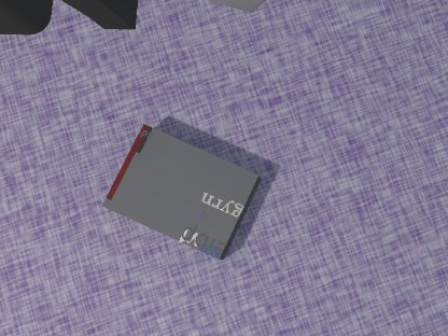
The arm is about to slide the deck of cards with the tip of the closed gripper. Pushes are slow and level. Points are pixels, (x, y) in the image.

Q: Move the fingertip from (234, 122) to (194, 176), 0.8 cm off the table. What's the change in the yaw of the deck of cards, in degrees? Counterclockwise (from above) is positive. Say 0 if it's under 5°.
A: 0
